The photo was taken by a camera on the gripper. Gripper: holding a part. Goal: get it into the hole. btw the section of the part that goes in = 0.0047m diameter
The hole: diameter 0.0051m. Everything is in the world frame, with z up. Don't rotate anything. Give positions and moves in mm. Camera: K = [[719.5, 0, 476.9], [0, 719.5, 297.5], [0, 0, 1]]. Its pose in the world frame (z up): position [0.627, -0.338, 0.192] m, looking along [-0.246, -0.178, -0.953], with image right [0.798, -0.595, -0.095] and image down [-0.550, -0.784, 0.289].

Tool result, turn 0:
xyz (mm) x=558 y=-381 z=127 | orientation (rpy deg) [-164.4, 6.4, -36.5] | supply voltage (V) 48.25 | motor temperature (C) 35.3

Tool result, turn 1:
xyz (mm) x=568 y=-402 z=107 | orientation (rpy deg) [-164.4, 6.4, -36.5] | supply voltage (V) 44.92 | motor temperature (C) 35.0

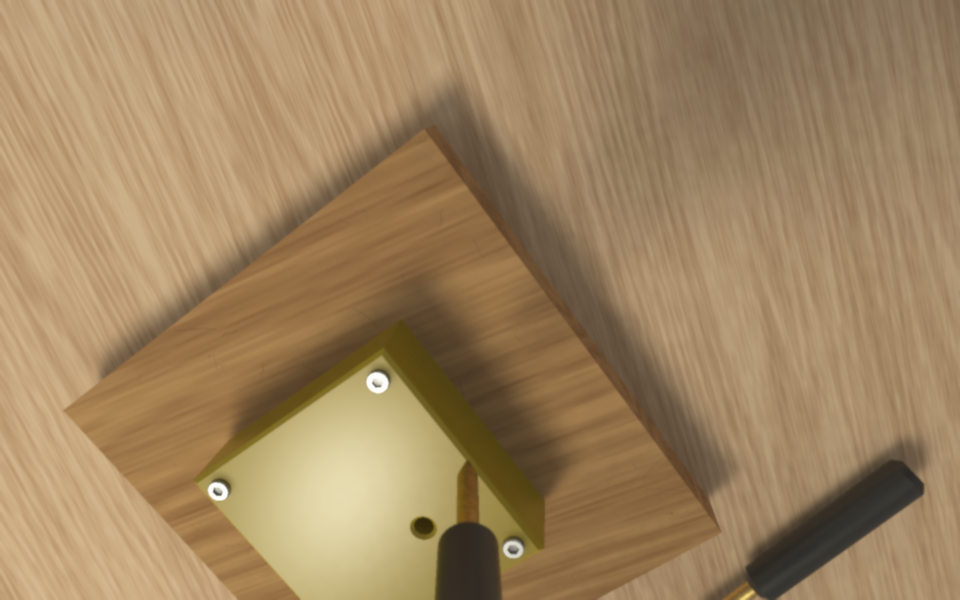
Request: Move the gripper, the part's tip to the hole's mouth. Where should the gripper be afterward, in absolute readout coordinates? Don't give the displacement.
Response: x=546 y=-412 z=103
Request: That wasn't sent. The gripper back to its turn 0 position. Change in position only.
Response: x=-10 y=21 z=20
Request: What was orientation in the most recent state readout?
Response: [-164.4, 6.4, -36.5]
